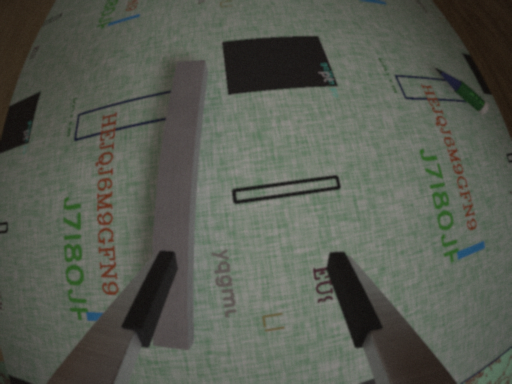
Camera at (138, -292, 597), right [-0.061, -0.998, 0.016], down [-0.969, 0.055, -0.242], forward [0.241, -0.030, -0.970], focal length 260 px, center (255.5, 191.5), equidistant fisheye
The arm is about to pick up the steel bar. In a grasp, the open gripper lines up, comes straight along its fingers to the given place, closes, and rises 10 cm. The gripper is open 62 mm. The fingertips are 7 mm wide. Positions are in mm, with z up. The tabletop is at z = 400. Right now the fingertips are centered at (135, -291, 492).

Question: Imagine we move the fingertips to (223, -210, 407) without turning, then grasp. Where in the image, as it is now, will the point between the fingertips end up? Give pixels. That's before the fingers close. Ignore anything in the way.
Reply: (148, 153)

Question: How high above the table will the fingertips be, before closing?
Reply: 7 mm

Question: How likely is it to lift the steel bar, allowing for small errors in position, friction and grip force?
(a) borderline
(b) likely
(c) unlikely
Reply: c

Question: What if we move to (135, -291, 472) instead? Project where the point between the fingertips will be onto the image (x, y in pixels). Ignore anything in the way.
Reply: (252, 261)
